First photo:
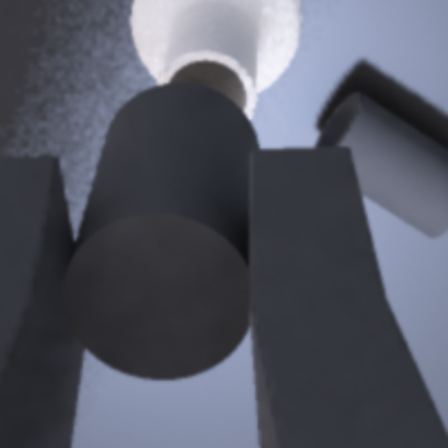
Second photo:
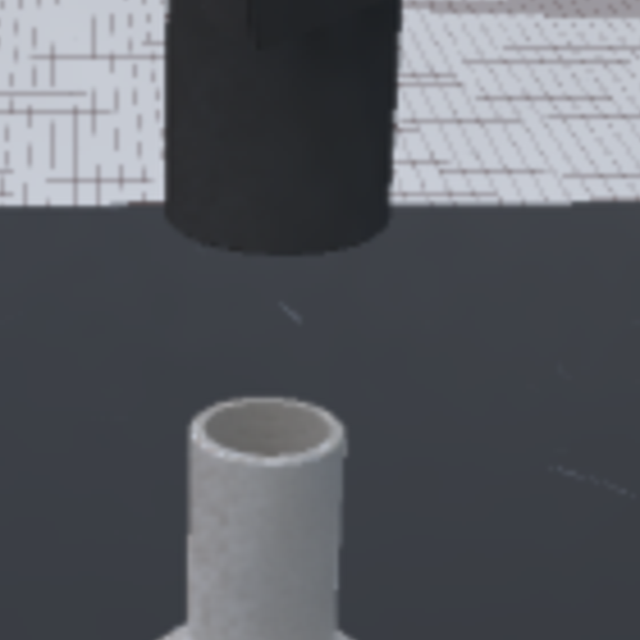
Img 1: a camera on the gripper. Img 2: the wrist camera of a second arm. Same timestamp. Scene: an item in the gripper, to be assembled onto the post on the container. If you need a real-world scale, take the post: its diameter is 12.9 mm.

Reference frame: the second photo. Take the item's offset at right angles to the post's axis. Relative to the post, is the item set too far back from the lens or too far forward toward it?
Too far back from the lens, 2.0 mm.
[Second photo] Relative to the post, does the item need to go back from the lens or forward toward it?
Forward toward the lens, 2.0 mm.
